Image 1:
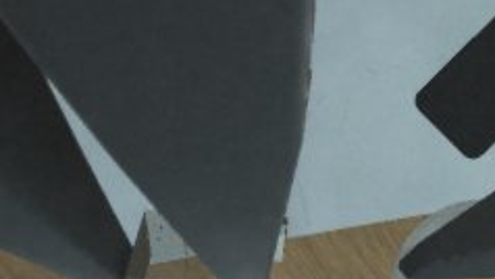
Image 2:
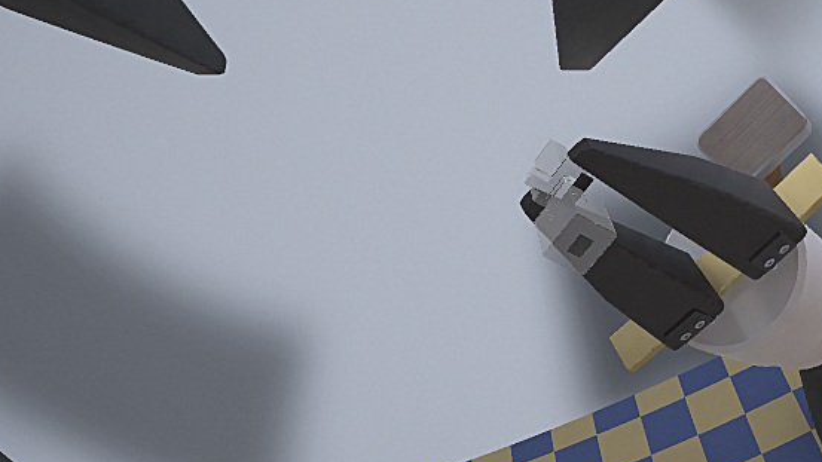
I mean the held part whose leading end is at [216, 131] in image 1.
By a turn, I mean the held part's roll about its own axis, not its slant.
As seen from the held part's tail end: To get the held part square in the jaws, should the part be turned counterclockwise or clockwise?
Counterclockwise
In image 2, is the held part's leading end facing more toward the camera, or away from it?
Toward
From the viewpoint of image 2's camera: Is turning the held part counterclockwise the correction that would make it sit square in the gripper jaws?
No
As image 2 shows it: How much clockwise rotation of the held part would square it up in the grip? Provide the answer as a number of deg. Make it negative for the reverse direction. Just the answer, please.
8
